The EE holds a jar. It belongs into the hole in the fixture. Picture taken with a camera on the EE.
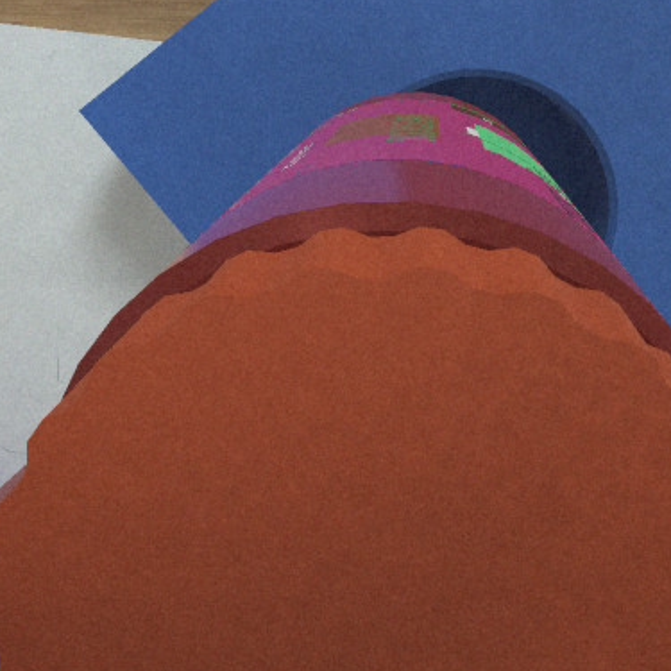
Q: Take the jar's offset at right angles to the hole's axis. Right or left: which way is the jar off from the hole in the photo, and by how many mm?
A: Left, 16.0 mm
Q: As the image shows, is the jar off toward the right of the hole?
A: No
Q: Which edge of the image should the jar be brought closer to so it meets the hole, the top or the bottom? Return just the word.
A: bottom
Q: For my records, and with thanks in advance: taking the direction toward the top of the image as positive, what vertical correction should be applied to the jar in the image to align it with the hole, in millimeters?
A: -3.0 mm
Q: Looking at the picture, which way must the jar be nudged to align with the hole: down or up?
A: Down
